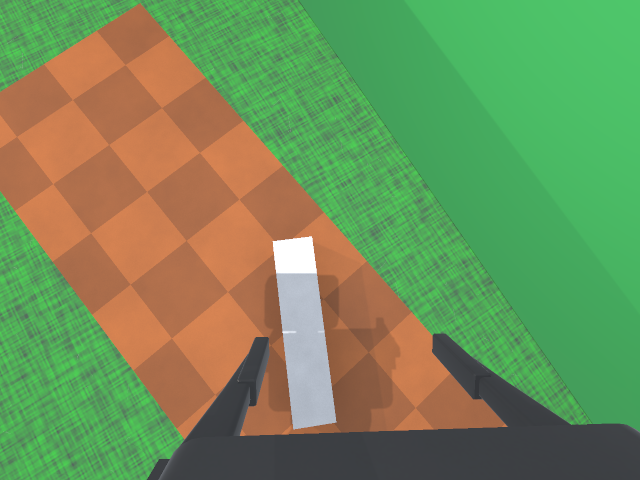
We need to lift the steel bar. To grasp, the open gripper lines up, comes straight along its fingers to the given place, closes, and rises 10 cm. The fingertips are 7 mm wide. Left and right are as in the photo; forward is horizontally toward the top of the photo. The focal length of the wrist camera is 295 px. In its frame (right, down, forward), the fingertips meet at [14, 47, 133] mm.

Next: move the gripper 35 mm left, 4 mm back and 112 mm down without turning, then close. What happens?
It's held firmly, and lifts cleanly.

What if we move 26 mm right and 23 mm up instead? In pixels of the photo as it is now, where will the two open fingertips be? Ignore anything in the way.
[331, 358] and [522, 353]

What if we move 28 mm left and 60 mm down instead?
[238, 328] and [352, 326]

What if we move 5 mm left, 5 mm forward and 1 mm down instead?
[258, 335] and [419, 332]

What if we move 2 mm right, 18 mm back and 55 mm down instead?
[284, 360] and [401, 357]

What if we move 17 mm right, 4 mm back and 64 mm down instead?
[307, 333] and [417, 331]

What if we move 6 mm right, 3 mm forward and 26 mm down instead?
[287, 330] and [423, 327]

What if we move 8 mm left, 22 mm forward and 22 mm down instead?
[260, 296] and [398, 294]

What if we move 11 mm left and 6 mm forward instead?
[243, 333] and [406, 330]
